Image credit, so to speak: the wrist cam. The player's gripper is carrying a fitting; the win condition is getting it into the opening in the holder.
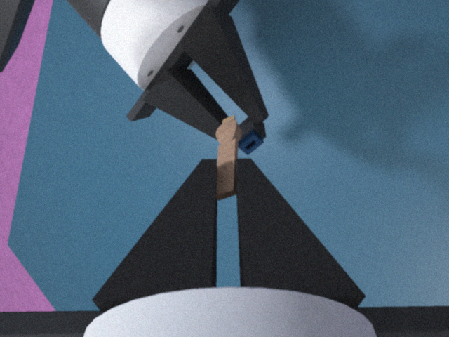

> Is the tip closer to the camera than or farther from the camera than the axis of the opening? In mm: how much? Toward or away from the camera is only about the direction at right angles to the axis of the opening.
19 mm closer
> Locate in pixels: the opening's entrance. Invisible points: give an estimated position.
(250, 145)
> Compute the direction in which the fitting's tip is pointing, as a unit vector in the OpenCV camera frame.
[0.04, -0.64, 0.77]
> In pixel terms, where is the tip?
(229, 118)
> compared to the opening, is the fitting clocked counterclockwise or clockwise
clockwise
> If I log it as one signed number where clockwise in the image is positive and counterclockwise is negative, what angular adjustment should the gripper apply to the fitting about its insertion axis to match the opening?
-20°
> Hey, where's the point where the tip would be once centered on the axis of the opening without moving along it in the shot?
(250, 145)
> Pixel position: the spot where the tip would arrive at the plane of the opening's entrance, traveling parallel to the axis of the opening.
(229, 118)
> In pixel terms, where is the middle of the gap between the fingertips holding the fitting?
(226, 169)
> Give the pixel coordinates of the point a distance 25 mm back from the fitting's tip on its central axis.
(228, 142)
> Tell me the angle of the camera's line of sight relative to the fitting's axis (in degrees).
29
